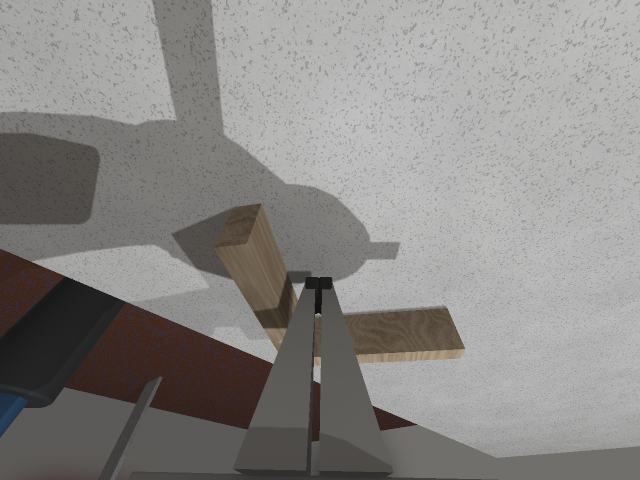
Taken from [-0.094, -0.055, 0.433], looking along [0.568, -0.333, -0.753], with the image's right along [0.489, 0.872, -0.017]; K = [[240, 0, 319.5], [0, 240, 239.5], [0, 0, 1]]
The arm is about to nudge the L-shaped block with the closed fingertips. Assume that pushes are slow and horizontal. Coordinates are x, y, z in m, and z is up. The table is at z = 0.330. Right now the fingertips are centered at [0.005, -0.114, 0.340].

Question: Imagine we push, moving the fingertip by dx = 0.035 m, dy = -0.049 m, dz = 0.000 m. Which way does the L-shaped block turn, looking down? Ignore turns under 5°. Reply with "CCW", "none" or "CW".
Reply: CCW

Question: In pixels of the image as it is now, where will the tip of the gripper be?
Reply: [285, 326]

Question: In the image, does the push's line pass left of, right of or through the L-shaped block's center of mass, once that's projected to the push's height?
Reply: Left of it

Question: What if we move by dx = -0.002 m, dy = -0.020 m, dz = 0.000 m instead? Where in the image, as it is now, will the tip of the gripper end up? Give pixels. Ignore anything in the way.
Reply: [289, 289]

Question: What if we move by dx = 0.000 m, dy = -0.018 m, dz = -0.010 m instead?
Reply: [296, 278]

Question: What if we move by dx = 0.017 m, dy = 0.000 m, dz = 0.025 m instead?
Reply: [333, 333]
